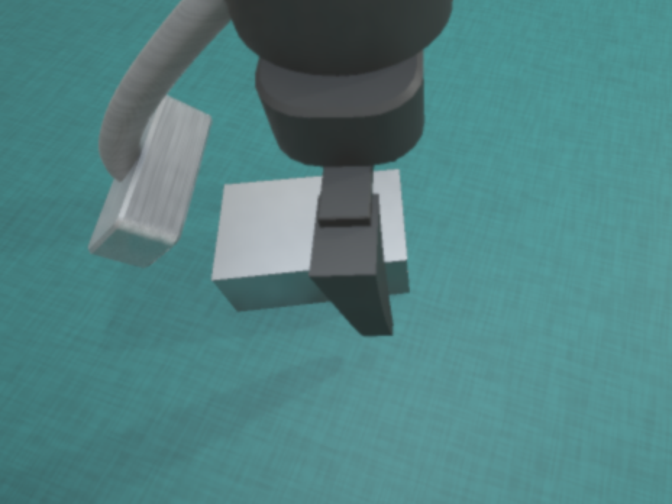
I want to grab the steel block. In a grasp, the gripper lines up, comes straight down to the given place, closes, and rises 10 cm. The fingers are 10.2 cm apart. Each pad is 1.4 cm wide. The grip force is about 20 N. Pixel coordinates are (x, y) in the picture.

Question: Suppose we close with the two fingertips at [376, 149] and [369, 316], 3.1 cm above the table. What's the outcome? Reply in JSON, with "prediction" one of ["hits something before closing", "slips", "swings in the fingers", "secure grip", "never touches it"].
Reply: {"prediction": "swings in the fingers"}
